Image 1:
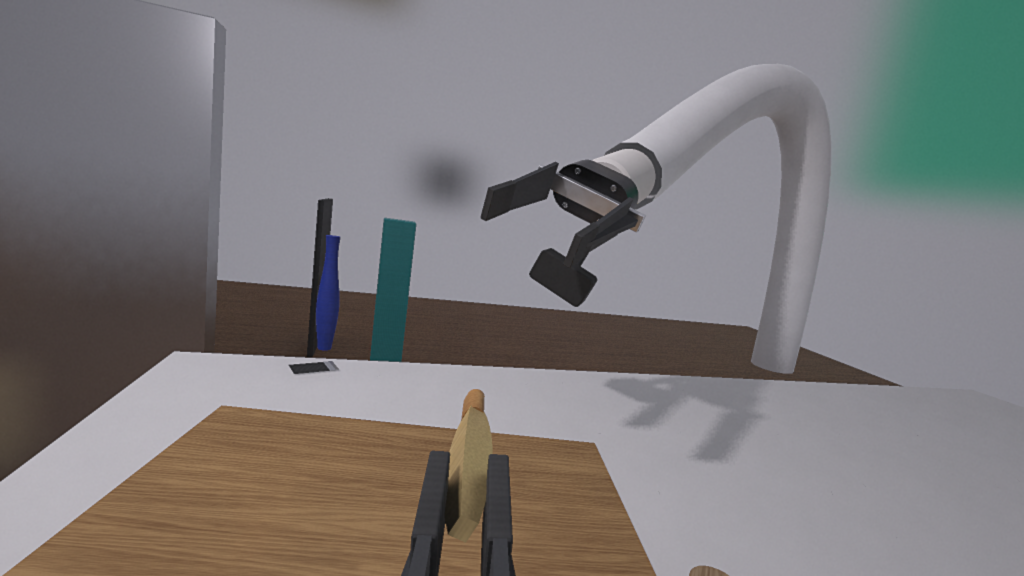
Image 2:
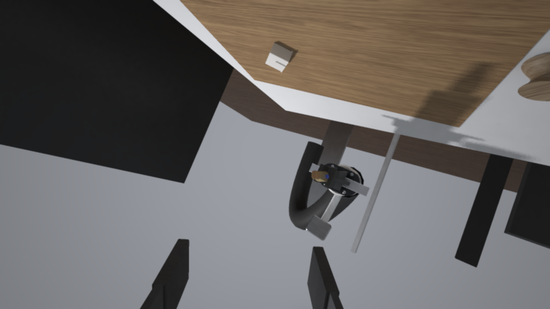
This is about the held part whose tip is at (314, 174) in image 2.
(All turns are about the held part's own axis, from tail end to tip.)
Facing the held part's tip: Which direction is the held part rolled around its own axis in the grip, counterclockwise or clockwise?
Counterclockwise
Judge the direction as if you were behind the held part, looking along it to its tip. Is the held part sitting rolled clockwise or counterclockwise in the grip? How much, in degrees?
Clockwise, 25°
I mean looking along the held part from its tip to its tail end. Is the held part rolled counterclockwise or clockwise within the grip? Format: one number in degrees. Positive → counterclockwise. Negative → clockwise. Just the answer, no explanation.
25
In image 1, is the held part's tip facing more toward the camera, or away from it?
Away
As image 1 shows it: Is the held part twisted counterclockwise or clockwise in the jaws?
Clockwise
